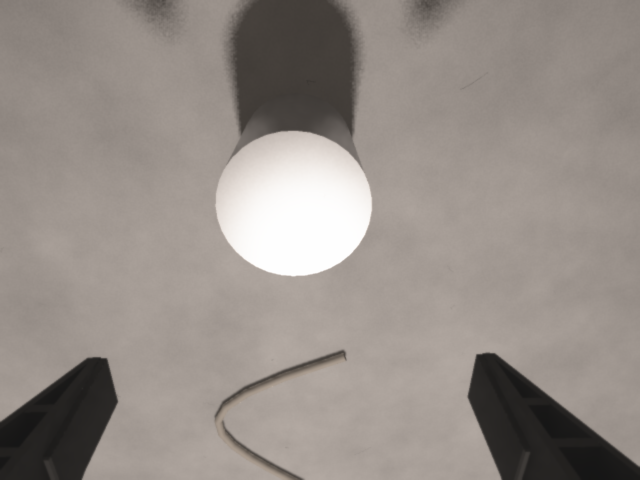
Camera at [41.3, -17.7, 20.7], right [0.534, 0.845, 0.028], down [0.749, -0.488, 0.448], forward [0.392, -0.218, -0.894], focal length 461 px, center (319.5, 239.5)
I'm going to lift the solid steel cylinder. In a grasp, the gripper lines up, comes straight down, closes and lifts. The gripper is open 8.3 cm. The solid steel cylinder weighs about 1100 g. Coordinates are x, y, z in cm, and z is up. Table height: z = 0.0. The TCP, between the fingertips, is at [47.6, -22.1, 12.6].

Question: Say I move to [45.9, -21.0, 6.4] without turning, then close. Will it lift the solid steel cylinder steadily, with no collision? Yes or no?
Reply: Yes

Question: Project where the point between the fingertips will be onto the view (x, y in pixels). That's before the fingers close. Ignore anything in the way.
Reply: [296, 197]

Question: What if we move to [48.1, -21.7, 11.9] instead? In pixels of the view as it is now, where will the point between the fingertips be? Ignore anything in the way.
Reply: [320, 364]
